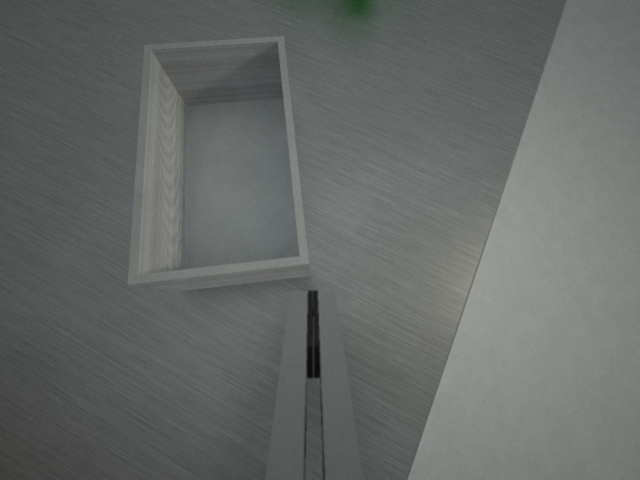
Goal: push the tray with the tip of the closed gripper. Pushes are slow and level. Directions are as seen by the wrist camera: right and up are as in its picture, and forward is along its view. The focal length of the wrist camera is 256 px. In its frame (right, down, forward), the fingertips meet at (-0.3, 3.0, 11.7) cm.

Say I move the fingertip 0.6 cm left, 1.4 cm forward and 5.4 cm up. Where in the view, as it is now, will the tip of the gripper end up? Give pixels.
(301, 192)

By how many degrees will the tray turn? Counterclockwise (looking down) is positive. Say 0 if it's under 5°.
14
